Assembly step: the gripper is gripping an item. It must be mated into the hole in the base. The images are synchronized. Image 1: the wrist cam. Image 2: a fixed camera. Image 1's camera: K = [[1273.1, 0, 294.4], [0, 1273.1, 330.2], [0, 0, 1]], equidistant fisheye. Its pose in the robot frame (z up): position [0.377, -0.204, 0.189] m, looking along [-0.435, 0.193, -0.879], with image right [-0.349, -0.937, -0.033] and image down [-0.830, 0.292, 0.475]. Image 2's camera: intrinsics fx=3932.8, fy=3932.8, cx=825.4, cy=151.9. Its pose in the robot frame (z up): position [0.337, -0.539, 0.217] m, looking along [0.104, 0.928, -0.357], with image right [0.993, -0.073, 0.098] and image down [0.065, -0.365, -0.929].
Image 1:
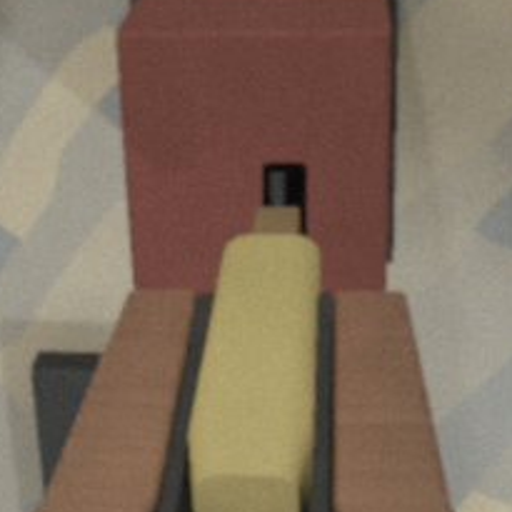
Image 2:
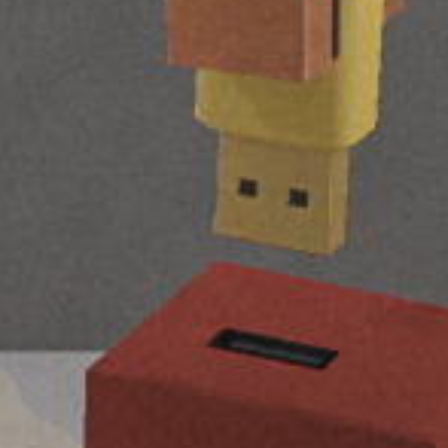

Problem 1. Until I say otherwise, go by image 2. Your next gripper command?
It's lined up and straight, so guide it straight in.
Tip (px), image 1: x=278, y=257
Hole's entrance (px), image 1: x=285, y=214
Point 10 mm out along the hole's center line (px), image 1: x=281, y=250
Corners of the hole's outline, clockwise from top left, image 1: x=261, y=162, x=307, y=162, x=307, y=263, x=264, y=263
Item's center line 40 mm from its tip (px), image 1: x=256, y=471
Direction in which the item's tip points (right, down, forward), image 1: [0.03, -0.47, 0.88]
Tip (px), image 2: x=279, y=239
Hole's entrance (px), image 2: x=273, y=348
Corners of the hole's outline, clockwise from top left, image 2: x=203, y=345, x=224, y=327, x=342, y=351, x=322, y=370
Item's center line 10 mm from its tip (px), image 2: x=284, y=144
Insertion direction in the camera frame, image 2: [-0.10, 0.93, 0.36]
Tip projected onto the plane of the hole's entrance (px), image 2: x=273, y=347
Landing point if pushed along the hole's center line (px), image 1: x=283, y=214
